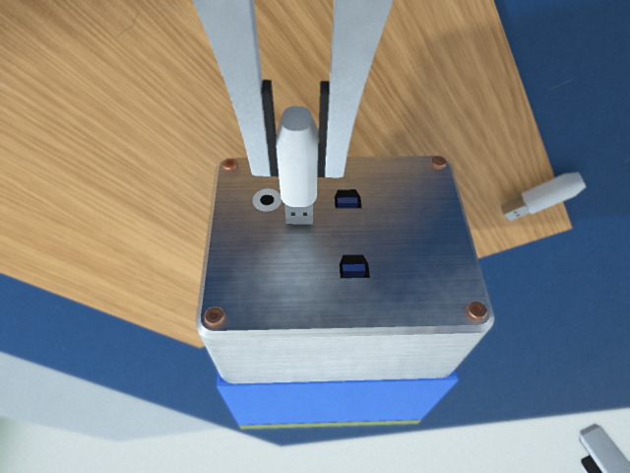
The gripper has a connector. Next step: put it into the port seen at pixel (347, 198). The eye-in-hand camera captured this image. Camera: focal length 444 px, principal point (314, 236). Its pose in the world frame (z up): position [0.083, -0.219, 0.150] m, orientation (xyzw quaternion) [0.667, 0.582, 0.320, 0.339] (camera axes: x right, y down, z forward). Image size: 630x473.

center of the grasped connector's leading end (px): (299, 214)
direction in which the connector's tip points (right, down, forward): [-0.01, 0.51, 0.86]
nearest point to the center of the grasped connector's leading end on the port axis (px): (348, 194)
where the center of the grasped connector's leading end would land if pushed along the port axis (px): (299, 218)

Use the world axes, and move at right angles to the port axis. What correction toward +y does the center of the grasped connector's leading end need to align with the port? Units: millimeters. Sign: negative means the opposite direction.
15.2

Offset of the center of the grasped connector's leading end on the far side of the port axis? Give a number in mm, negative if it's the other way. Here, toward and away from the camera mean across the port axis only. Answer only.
-8.8

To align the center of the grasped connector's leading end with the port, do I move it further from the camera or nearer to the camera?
further

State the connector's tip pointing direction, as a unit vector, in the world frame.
[0.99, -0.13, -0.06]

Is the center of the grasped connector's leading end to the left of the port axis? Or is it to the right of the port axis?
left

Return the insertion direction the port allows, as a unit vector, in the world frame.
[0.99, -0.14, 0.00]

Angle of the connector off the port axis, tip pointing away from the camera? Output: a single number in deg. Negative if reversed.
4

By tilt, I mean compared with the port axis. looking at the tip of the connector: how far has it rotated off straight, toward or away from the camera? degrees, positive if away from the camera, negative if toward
+4°
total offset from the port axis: 17.1 mm
